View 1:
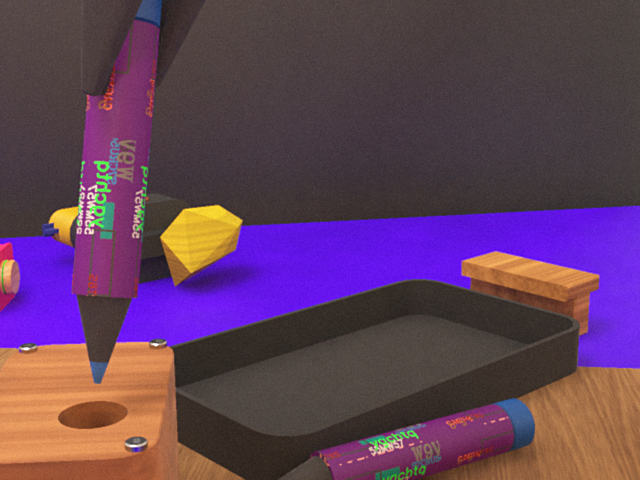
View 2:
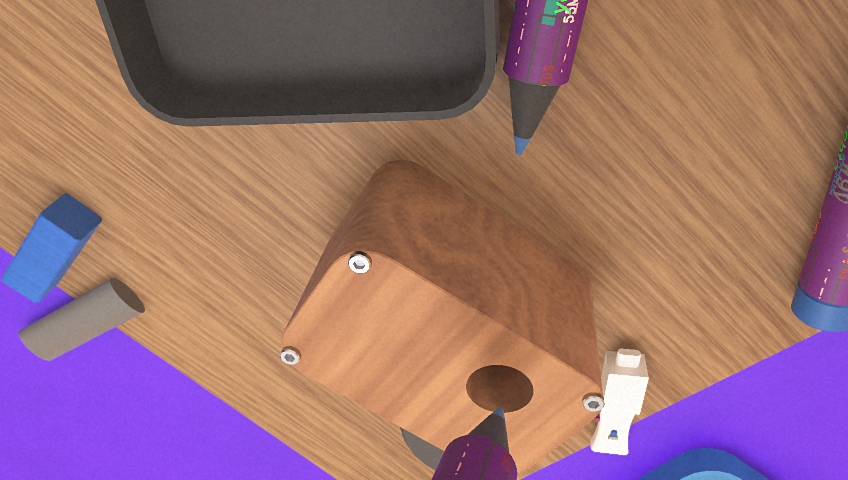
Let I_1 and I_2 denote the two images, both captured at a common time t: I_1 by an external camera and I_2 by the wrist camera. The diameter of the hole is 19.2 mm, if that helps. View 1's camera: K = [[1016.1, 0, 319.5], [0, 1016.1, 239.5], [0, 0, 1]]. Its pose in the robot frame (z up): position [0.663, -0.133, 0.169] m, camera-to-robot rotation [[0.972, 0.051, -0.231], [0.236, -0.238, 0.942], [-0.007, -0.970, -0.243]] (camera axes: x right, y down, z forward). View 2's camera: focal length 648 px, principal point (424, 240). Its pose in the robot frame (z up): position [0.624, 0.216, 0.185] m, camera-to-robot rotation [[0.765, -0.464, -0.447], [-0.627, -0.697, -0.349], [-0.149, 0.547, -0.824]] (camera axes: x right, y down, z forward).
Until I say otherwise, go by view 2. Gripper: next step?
Swing the held object's back end 9° right and 14° to the far side, pivoting on its leading end. Move the held object 1 mm left and 2 mm to the far side. Then guide it straight in.
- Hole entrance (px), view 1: (93, 414)
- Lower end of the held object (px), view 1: (97, 383)
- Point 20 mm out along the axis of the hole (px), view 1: (88, 347)
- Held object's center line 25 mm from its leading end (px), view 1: (104, 293)
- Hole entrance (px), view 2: (499, 389)
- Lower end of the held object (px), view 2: (500, 410)
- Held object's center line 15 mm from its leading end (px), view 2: (488, 443)
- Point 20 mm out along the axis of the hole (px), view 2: (495, 446)
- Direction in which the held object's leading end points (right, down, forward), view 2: [0.31, -0.32, 0.90]
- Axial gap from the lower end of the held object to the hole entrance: 9 mm
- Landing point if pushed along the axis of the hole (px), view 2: (502, 385)
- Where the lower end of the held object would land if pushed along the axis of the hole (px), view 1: (99, 413)
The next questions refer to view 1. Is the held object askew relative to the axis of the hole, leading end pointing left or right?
Left
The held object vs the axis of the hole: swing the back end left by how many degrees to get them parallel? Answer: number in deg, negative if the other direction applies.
+8
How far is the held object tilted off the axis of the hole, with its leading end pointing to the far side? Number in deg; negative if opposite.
-14
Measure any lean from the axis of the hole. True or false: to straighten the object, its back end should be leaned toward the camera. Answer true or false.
true
